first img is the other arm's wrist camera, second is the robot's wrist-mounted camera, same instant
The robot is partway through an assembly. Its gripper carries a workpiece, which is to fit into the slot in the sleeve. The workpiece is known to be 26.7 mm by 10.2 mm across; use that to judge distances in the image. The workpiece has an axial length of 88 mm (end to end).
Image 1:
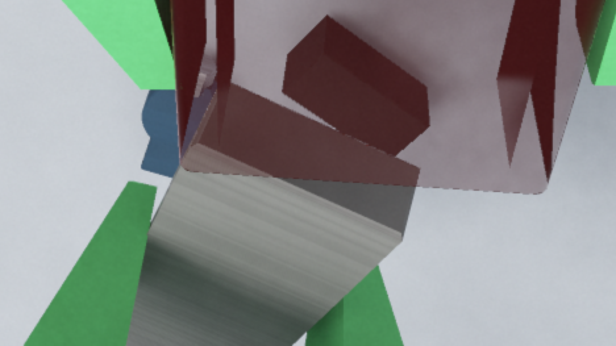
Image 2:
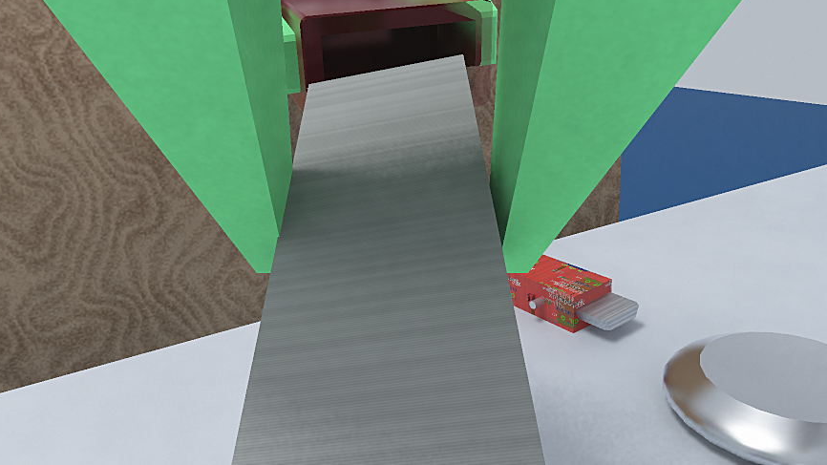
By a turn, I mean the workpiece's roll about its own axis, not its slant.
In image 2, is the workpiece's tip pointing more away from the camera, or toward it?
away
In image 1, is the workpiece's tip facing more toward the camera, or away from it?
toward
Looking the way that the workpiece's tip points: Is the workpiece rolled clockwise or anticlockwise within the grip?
anticlockwise
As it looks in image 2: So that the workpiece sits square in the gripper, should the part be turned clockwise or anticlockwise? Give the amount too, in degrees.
clockwise, 11°
